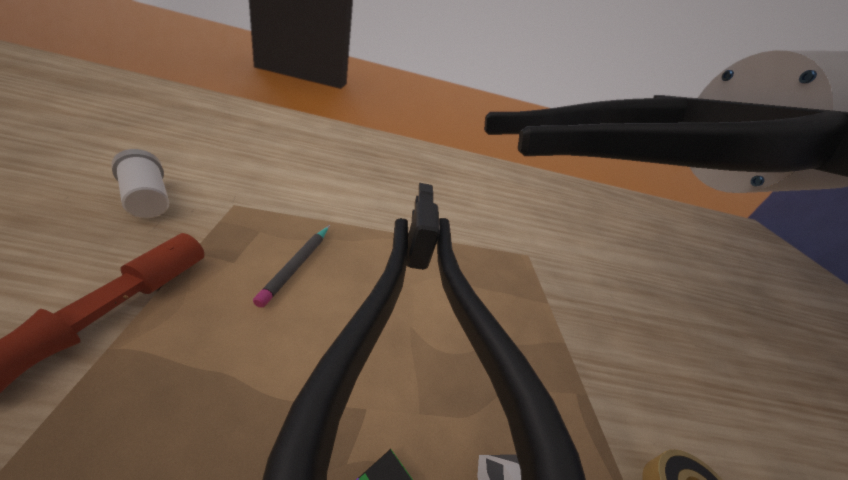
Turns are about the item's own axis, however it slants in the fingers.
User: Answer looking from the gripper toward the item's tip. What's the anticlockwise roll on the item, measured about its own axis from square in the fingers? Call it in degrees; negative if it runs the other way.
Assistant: -13
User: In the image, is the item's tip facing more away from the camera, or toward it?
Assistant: away
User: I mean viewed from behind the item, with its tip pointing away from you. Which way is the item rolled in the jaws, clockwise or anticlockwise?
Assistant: clockwise
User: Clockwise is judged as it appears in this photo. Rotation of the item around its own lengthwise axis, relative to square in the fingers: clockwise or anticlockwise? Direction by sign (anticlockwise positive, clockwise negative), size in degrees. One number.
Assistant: -13
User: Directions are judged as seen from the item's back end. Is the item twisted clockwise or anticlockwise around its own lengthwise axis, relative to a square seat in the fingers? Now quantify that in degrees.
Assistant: clockwise, 13°
